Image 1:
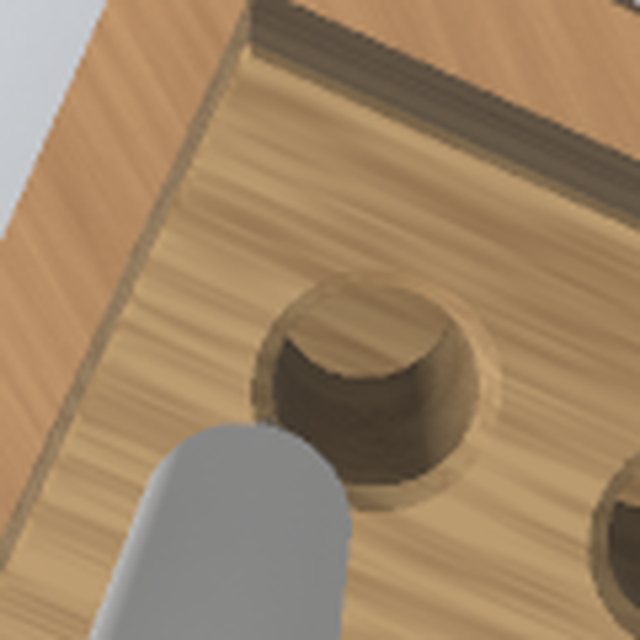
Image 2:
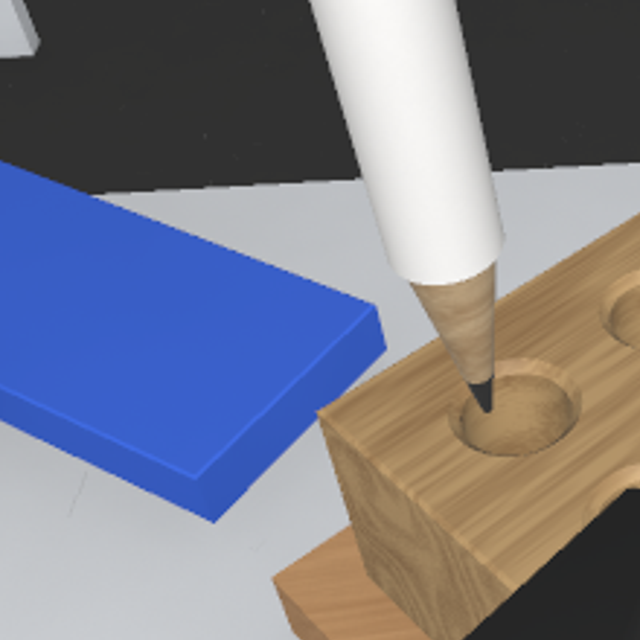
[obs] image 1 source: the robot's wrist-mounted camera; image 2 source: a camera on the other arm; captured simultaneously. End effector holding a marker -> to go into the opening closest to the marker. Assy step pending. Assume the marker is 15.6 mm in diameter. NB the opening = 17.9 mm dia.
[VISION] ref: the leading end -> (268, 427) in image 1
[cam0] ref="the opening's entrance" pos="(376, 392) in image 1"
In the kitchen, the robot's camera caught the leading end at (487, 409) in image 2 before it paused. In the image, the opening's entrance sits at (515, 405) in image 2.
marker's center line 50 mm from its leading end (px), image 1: (229, 588)
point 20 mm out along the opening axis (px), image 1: (382, 450)
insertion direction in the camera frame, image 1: [0.09, -0.31, 0.95]
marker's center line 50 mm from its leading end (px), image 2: (419, 141)
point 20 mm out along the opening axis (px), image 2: (500, 313)
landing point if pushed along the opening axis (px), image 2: (494, 448)
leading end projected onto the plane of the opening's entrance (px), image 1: (269, 402)
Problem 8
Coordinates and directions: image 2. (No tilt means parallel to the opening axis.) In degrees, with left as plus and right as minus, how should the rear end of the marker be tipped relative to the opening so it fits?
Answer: -3°
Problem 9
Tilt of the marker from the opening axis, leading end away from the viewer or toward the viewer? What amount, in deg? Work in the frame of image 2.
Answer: away, 1°
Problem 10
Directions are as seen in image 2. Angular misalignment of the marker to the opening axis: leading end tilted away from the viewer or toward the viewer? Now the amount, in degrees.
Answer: away, 1°
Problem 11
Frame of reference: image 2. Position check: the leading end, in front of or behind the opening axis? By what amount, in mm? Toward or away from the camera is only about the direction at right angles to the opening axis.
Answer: in front, 8 mm
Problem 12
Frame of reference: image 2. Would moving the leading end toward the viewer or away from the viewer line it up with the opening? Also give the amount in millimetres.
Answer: away, 8 mm
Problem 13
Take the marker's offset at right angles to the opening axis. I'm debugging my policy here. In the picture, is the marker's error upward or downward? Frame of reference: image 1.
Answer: Downward
